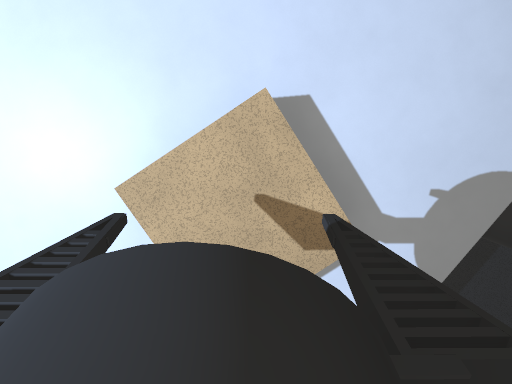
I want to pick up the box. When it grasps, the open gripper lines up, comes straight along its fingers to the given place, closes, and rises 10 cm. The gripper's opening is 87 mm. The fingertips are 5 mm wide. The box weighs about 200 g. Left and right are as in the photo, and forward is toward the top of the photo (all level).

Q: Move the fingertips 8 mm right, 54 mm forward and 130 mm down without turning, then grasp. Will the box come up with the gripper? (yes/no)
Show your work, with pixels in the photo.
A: Open fingertips: (191, 119) and (298, 120)
Their height above the table: 4 mm
Way in: clear.
The fingers overlap it by 48 mm from their tips.
They meet a corner or a slope.
That's too steep for friction to hold.
Answer: no

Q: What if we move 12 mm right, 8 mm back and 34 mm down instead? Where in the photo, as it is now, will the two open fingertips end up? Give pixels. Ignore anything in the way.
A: (171, 219) and (329, 220)

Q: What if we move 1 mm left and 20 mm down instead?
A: (139, 209) and (310, 210)
